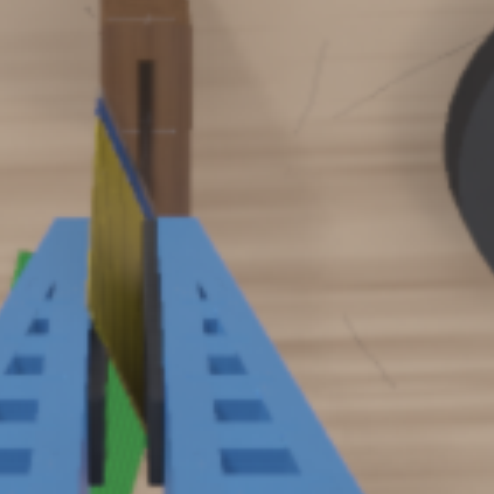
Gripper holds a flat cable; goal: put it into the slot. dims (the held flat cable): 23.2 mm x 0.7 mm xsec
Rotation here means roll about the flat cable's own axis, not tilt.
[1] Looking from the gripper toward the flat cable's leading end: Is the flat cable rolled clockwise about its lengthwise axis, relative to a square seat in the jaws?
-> No
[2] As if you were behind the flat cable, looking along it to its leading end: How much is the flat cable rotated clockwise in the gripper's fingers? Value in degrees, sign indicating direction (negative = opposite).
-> -22
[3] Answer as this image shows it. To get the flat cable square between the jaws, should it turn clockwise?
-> Yes
